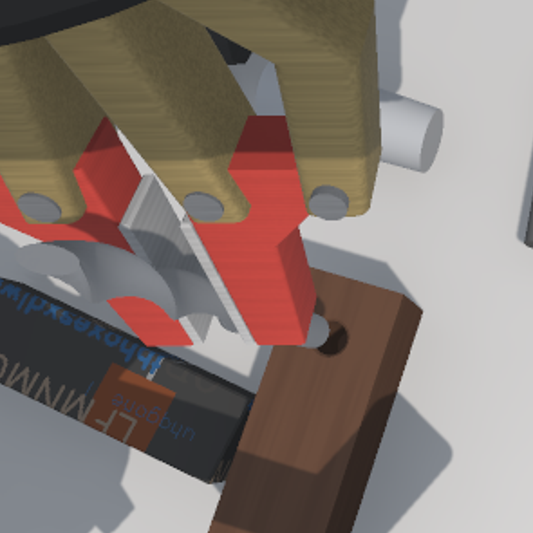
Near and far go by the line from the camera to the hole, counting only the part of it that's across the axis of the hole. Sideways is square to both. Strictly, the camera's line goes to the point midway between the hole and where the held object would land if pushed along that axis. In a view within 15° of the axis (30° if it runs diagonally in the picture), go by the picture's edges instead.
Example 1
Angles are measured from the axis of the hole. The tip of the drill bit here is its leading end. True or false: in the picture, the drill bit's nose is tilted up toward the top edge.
True
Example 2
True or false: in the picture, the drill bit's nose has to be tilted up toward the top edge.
False
